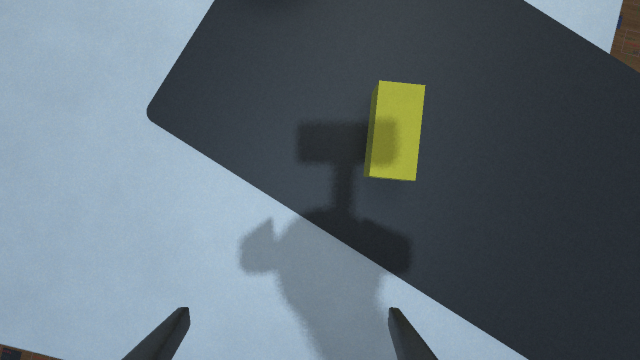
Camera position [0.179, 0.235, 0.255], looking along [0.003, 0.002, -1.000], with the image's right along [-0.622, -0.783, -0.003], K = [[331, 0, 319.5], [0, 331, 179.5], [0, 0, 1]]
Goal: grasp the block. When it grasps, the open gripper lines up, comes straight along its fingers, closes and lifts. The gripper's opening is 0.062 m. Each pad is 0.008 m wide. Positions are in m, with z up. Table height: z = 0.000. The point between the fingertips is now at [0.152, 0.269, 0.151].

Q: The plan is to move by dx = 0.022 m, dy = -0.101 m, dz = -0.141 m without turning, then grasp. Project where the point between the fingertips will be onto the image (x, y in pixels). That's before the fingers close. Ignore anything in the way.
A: [396, 129]

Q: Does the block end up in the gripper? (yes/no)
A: yes

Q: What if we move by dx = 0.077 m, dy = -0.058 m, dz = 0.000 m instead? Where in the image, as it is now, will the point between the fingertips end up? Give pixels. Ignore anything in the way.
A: [281, 6]
